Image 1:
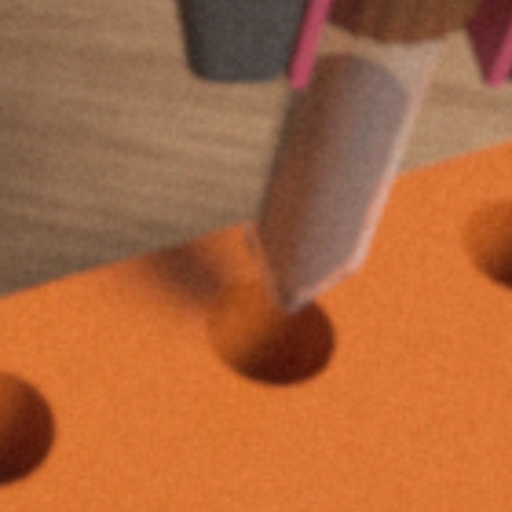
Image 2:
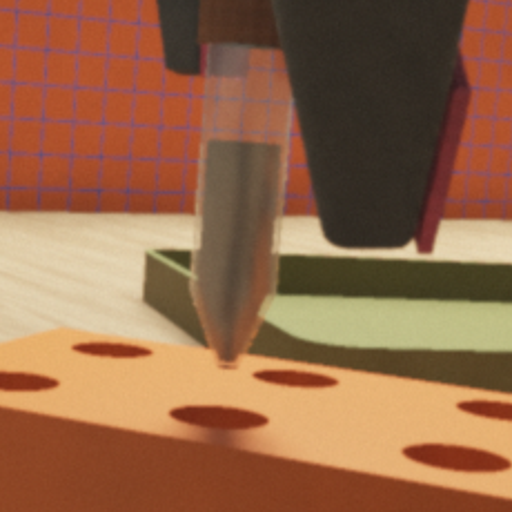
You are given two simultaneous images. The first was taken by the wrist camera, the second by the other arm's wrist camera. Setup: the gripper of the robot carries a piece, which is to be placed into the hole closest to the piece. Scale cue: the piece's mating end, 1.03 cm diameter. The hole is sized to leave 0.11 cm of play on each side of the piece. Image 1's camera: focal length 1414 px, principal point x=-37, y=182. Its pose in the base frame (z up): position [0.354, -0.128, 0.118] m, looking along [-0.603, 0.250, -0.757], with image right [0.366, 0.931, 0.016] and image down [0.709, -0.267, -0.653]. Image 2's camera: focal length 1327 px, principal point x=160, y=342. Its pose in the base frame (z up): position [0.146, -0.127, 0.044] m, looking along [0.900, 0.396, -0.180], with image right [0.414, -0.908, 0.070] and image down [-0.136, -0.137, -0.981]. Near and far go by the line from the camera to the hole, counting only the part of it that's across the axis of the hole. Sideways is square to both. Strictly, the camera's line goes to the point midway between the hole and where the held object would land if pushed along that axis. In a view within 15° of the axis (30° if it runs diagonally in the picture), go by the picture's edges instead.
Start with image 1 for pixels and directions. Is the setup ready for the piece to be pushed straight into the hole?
Yes. It's lined up and straight, so guide it straight in.
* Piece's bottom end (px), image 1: x=284, y=300
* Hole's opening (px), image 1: x=270, y=331
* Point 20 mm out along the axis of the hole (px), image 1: x=313, y=196
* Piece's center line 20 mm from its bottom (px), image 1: x=330, y=154
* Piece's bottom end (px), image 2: x=226, y=367
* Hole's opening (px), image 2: x=218, y=416
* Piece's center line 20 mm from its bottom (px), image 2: x=239, y=202
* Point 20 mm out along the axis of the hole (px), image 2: x=231, y=253
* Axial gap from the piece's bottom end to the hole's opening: 6 mm
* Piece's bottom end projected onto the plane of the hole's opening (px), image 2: x=222, y=415
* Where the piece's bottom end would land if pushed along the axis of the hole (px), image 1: x=272, y=338
